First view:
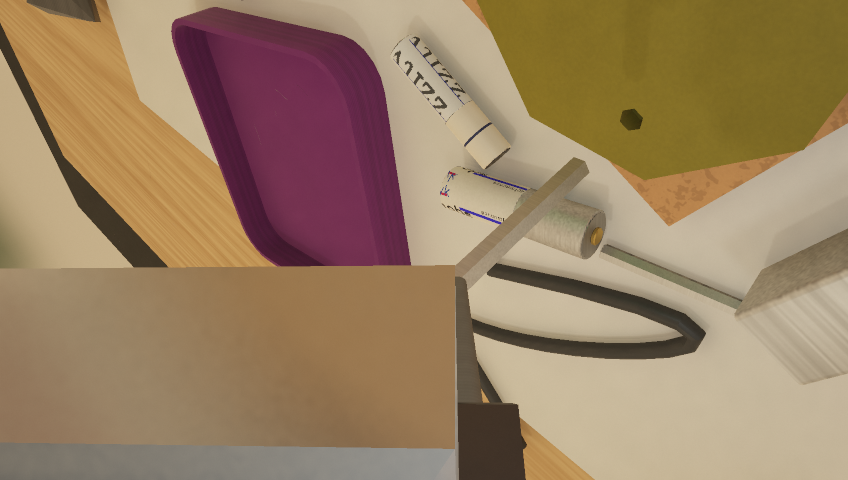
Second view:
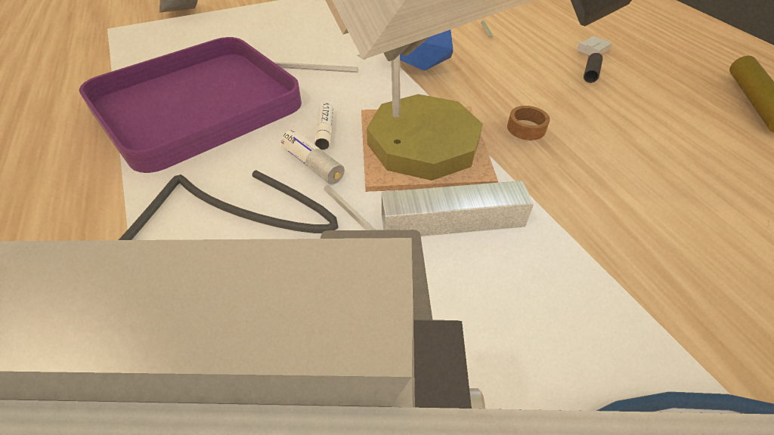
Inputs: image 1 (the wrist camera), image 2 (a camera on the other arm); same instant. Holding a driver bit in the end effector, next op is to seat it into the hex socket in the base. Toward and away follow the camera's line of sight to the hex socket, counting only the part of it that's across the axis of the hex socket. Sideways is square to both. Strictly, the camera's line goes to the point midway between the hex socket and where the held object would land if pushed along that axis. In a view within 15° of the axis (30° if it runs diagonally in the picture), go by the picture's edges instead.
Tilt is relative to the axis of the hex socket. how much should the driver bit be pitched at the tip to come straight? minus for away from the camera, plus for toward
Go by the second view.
+2°
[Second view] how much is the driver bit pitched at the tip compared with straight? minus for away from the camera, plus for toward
-2°
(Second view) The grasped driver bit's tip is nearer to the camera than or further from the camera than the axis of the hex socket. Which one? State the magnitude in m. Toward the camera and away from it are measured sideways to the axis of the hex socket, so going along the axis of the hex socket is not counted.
0.0005 m nearer
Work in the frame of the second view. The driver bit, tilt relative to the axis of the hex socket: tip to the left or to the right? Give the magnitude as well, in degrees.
2 degrees right
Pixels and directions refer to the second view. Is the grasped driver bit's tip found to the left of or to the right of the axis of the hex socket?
Left
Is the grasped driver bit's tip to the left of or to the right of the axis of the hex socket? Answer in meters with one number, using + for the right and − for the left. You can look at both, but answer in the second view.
-0.0010
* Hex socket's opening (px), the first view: [631, 119]
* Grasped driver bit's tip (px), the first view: [579, 167]
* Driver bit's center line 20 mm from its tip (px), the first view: [517, 225]
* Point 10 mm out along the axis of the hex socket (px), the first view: [607, 140]
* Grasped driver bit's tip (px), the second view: [396, 115]
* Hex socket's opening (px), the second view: [397, 141]
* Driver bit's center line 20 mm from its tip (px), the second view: [395, 86]
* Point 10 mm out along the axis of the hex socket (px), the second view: [397, 128]
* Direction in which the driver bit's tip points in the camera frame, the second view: [0.03, 0.65, 0.76]
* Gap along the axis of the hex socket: 0.0199 m
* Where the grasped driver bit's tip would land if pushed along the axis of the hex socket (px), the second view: [395, 142]
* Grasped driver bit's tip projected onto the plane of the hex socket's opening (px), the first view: [628, 124]
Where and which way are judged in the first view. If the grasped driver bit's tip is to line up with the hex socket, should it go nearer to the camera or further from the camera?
Nearer
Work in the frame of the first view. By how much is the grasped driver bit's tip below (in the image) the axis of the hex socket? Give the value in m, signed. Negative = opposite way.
0.0004
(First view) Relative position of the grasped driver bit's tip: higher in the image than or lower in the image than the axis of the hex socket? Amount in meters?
0.0004 m lower
